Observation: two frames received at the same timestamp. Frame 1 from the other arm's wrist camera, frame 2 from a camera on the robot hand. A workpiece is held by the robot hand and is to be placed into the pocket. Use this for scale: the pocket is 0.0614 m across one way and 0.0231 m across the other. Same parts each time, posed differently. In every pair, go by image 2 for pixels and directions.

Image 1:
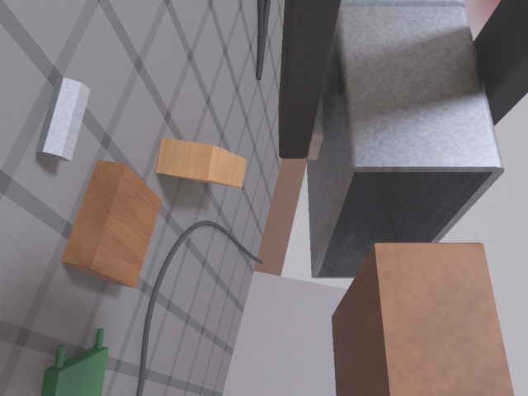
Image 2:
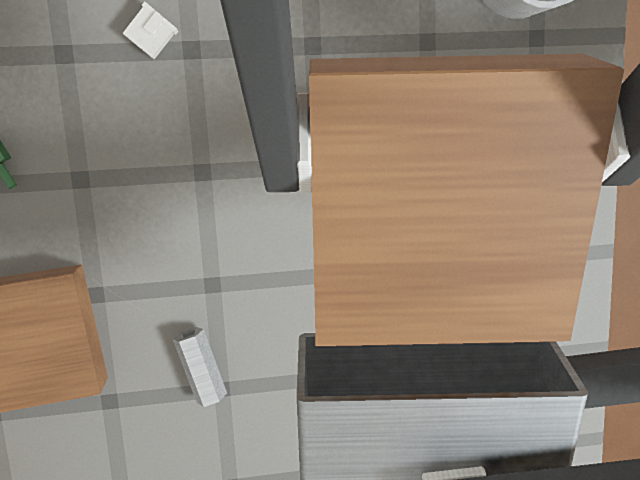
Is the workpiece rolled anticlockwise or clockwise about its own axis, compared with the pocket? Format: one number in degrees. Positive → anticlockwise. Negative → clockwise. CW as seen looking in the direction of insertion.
0

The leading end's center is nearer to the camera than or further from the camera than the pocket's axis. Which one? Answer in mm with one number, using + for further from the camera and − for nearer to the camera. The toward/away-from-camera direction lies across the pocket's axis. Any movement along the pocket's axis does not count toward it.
0

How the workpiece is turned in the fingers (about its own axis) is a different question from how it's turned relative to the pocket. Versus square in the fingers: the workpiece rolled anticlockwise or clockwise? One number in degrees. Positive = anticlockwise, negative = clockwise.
0

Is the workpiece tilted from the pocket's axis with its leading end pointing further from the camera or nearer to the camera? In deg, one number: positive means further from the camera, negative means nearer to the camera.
0

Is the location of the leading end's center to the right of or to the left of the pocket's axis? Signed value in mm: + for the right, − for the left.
0
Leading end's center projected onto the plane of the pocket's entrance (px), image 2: [432, 362]
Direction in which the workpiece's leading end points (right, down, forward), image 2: [0.02, 0.90, 0.43]
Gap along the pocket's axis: 11 mm

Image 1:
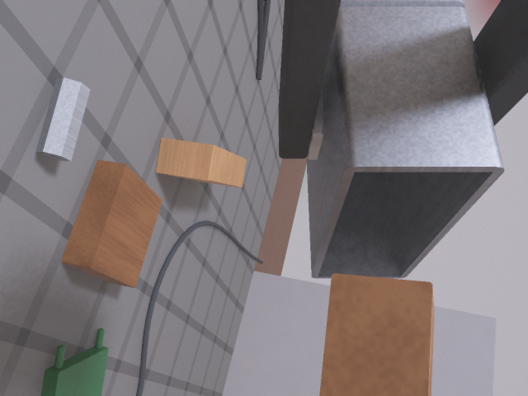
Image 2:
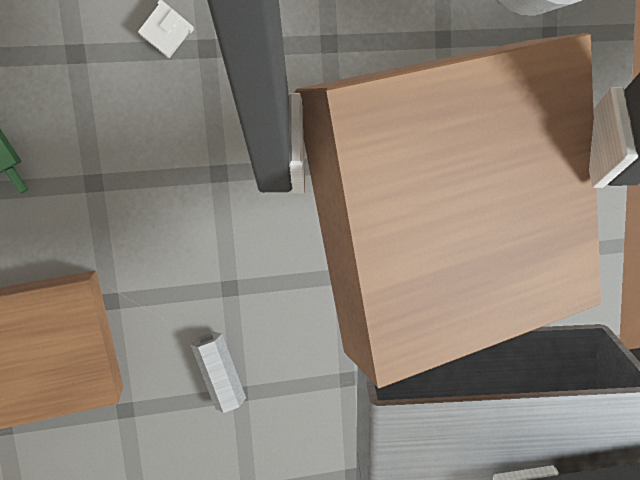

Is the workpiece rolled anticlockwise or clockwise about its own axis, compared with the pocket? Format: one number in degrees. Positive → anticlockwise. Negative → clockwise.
18

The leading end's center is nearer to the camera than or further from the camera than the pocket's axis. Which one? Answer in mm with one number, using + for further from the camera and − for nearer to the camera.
-6

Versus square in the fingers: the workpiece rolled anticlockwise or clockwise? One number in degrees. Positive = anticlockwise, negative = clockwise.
20

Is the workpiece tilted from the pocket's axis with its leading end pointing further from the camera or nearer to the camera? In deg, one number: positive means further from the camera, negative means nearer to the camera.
-4

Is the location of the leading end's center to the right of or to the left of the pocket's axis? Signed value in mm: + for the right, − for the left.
-7
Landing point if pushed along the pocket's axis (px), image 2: [468, 370]
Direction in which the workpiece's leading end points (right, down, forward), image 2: [0.18, 0.94, 0.30]
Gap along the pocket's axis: 11 mm

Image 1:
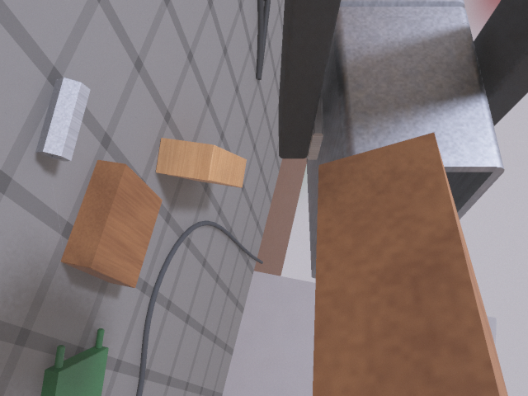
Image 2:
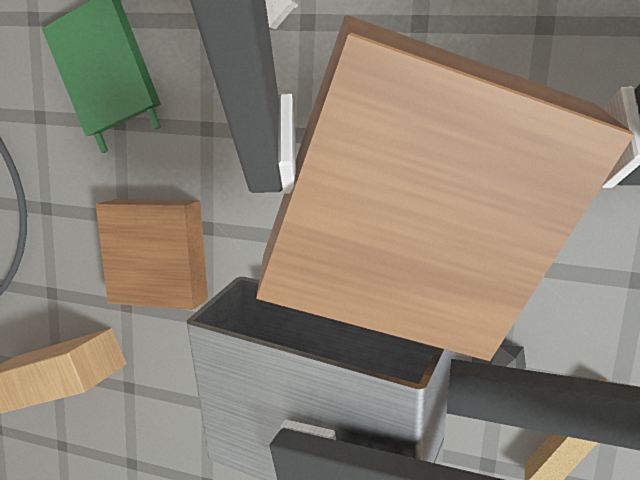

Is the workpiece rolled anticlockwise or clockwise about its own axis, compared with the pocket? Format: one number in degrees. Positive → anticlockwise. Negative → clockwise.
26

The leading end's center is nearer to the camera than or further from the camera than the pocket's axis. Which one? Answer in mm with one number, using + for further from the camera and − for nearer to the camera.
-8

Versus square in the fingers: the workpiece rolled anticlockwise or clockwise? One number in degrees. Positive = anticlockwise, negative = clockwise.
-1

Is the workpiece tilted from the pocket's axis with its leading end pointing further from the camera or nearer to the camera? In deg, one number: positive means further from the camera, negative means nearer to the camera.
3

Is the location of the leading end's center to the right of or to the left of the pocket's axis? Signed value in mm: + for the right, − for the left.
14
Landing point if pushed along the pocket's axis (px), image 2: [373, 343]
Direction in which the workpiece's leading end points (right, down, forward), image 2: [-0.32, 0.82, 0.48]
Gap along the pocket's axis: 10 mm

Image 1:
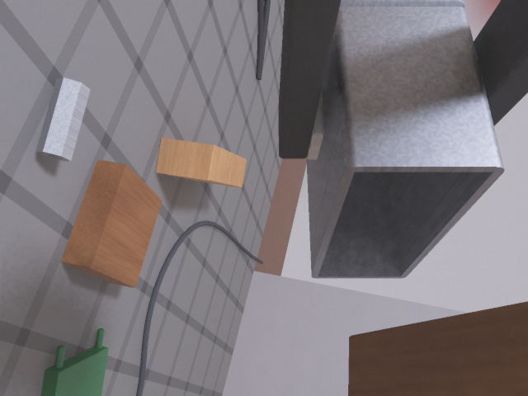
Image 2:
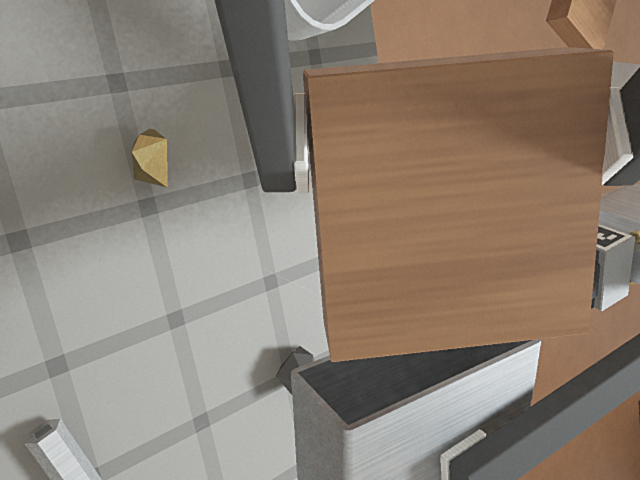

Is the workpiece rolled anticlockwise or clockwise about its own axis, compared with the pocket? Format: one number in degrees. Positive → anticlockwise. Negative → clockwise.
-27

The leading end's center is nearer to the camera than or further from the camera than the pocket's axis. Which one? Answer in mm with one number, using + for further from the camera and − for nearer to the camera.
-15

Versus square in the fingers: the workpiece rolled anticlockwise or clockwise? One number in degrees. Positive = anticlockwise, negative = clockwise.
4

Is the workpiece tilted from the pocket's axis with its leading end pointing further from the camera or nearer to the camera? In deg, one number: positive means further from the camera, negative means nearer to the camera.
-4

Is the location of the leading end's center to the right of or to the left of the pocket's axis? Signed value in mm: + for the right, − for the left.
7
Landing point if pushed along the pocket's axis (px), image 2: [444, 394]
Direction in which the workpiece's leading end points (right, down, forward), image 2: [0.08, 0.94, 0.34]
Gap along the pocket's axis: 19 mm

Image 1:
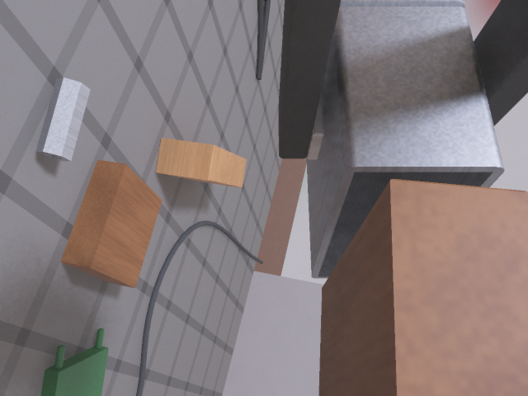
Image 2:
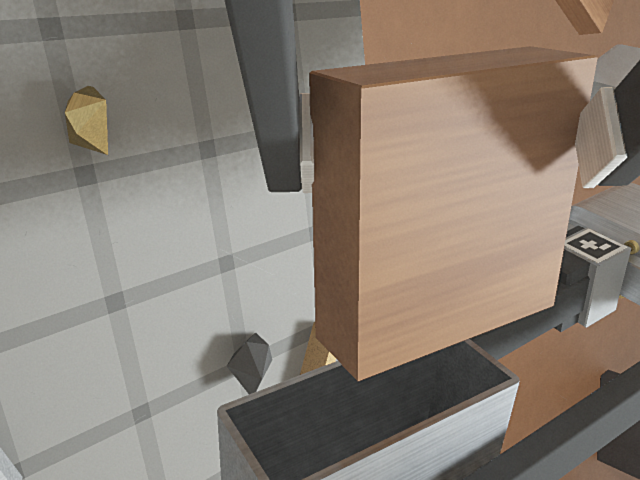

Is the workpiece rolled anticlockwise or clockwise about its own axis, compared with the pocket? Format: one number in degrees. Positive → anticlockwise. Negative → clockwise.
-3

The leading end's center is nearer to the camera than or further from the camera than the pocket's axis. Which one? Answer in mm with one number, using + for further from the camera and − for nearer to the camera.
16

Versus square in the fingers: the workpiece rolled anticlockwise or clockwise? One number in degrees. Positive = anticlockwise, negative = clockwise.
29

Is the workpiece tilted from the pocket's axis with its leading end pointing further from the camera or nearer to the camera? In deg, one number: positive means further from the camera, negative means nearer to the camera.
-2

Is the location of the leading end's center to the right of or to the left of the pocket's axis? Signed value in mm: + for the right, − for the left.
12
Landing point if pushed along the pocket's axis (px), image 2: [433, 356]
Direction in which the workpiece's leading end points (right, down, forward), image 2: [0.02, 0.90, 0.43]
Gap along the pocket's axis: 10 mm

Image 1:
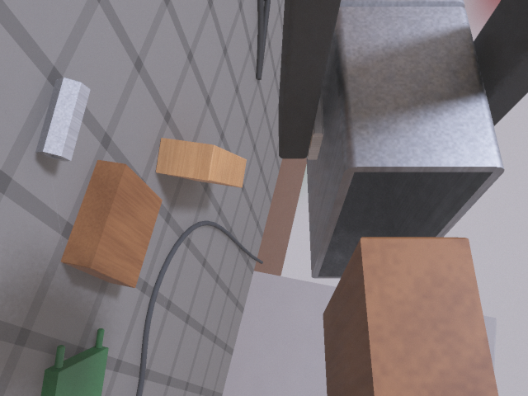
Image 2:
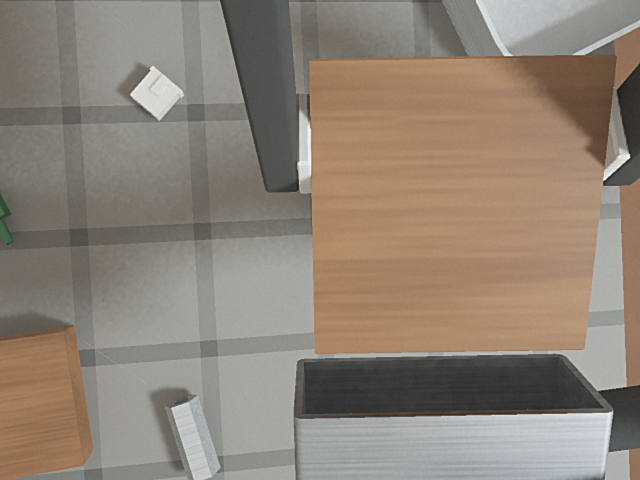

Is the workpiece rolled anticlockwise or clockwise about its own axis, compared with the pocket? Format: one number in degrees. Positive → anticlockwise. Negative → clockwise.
0

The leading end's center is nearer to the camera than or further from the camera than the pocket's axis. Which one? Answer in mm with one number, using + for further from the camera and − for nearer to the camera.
2

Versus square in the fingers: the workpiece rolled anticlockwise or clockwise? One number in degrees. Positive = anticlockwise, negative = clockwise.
0

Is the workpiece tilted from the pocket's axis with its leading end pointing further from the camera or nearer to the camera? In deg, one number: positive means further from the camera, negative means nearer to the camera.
0

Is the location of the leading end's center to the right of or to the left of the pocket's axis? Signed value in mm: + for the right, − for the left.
0
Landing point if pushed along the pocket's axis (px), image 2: [439, 378]
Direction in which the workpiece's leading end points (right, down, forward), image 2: [0.01, 0.97, 0.26]
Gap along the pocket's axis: 10 mm
